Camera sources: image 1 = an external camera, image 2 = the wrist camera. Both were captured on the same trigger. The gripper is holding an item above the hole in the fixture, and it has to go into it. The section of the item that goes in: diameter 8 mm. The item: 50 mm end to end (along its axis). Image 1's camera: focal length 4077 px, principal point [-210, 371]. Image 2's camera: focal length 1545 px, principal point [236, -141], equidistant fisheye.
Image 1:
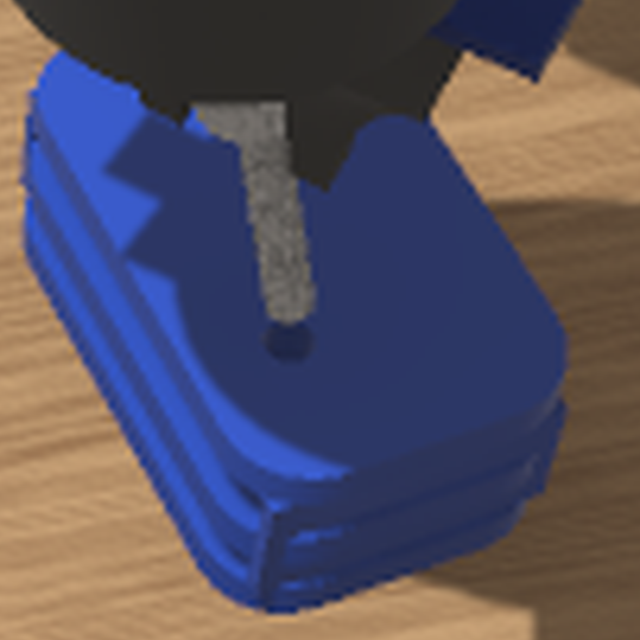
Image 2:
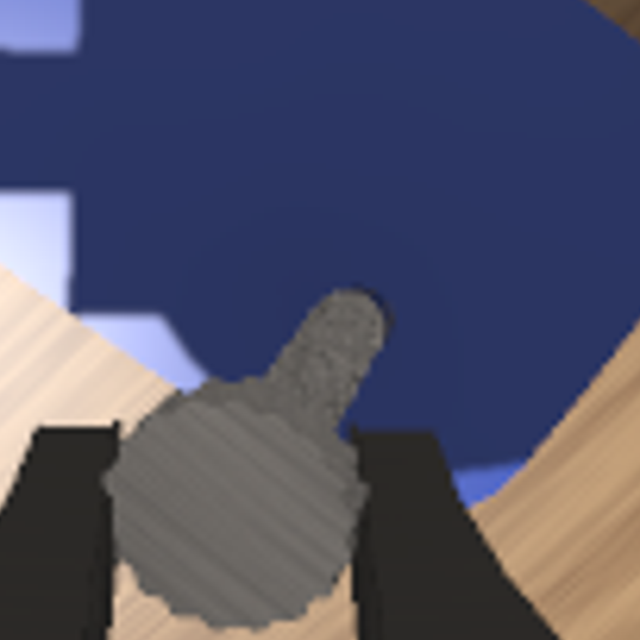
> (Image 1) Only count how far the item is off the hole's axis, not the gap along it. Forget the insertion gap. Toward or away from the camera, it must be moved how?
Toward the camera

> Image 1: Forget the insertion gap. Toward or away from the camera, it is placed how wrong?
Too far away from the camera

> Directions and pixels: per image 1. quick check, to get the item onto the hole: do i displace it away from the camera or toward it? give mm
toward the camera, 2 mm

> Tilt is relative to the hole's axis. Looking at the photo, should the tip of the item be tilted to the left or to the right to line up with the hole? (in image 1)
To the left.

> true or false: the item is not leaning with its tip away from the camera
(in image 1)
true

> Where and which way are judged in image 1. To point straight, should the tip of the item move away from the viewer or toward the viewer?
away
